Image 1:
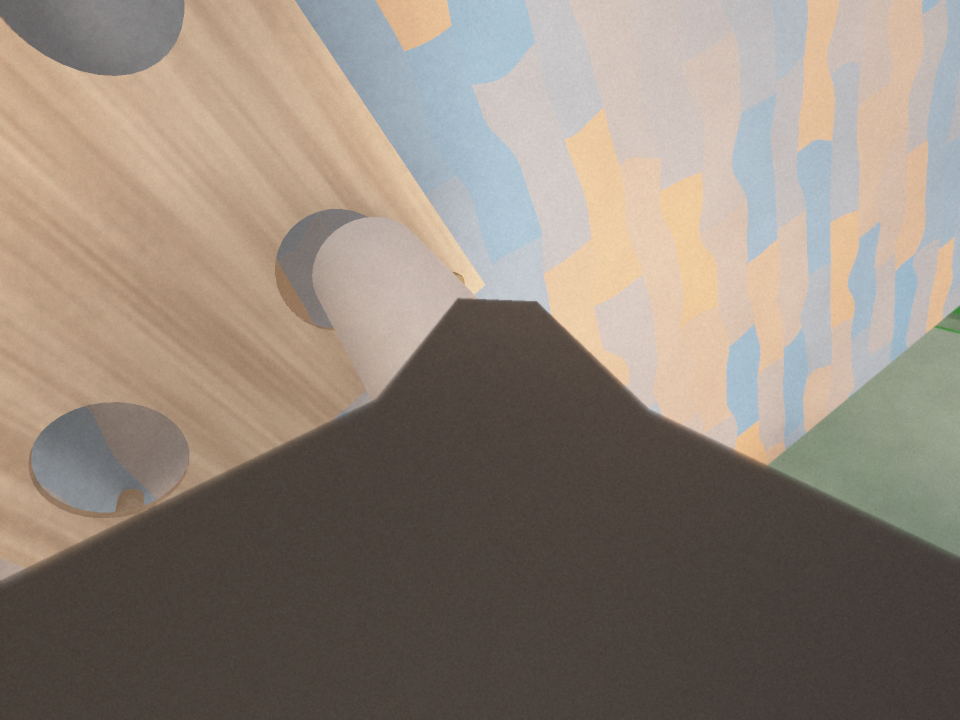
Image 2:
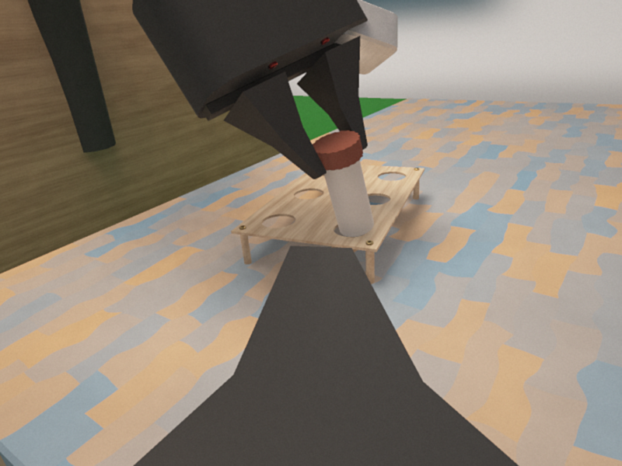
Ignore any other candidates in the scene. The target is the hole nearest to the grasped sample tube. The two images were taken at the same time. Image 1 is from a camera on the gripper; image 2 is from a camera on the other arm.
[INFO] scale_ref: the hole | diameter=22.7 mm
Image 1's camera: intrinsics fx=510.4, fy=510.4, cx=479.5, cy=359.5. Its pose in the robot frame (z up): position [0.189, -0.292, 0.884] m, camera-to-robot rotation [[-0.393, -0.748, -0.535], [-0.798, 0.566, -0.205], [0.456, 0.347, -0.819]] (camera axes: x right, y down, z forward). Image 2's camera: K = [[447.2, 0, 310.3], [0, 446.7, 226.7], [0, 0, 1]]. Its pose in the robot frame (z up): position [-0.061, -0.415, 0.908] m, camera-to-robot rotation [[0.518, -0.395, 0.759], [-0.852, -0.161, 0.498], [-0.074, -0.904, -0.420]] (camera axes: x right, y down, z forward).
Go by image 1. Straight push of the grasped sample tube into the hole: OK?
No. Tilt the grasped sample tube's back end 13.8° toward the top of the picture, pivoting on its tip. Move the grasped sample tube 5 mm left. Then slide it straight in.
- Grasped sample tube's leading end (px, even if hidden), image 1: (369, 270)
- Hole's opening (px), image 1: (340, 272)
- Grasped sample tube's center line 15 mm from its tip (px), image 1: (398, 309)
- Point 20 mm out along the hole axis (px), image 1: (370, 299)
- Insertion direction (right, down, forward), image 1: [-0.46, -0.35, 0.82]
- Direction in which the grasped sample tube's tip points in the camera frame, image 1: [-0.47, -0.55, 0.69]
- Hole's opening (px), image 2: (351, 228)
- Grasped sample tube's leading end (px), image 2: (356, 227)
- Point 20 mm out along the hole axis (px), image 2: (350, 198)
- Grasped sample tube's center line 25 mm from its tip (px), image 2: (348, 192)
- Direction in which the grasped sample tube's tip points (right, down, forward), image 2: [0.26, 0.80, 0.54]
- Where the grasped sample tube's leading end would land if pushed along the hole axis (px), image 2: (357, 231)
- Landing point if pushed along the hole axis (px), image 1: (366, 268)
